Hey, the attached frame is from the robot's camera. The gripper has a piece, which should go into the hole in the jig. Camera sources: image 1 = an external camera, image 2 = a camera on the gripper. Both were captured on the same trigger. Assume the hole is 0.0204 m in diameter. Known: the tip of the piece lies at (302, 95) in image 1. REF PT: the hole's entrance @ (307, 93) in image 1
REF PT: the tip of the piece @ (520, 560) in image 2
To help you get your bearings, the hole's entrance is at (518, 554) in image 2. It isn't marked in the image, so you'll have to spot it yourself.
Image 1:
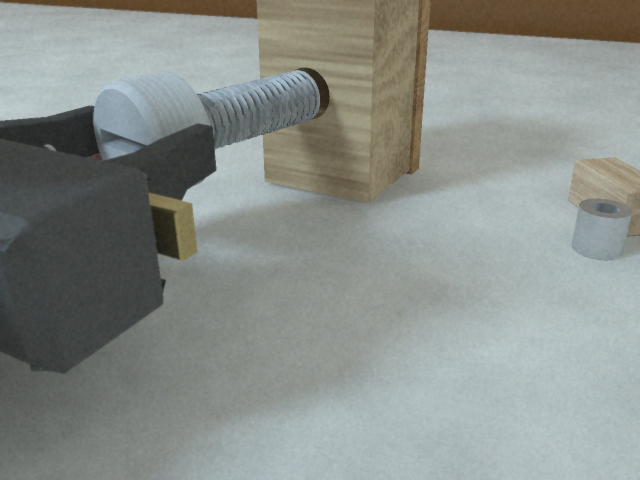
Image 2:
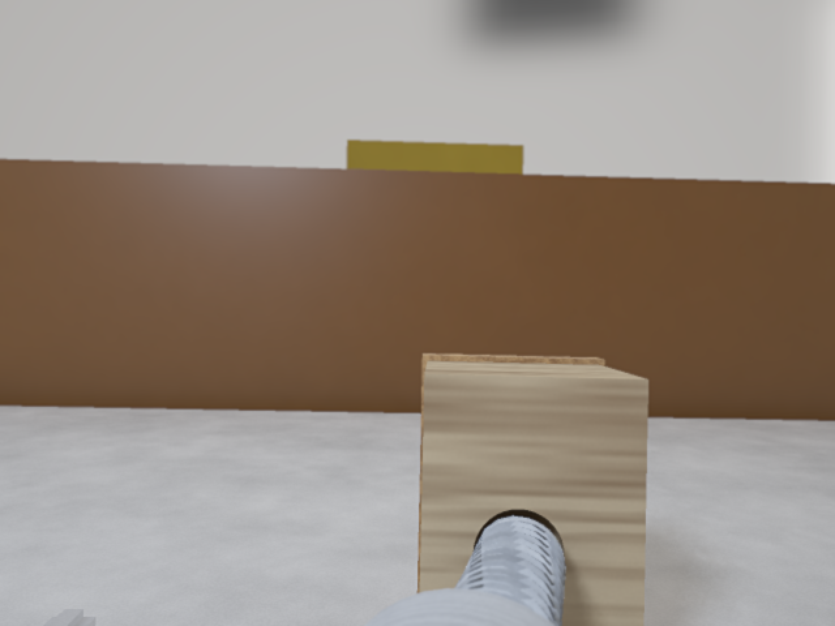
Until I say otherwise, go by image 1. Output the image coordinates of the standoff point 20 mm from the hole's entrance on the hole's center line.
(279, 105)

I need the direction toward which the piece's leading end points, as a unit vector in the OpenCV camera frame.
[0.67, -0.34, 0.65]

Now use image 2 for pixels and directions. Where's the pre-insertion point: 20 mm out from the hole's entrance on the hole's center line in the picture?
(532, 594)

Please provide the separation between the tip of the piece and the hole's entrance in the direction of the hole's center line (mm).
3.1 mm

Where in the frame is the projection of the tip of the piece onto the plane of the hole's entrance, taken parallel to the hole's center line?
(518, 554)

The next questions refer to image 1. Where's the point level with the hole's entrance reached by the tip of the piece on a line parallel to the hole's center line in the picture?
(306, 93)

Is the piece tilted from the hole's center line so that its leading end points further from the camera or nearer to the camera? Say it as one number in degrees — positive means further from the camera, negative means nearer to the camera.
-12

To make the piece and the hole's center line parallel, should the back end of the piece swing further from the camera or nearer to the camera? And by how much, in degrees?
Nearer, 12 deg

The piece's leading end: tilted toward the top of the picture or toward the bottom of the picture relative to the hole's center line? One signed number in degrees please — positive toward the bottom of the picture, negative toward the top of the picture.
+5

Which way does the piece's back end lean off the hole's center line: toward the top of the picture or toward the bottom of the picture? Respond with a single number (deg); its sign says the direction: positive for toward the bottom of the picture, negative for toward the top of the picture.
-5

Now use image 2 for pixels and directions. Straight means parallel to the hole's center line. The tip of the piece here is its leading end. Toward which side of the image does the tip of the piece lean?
Right

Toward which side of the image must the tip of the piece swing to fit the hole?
Left
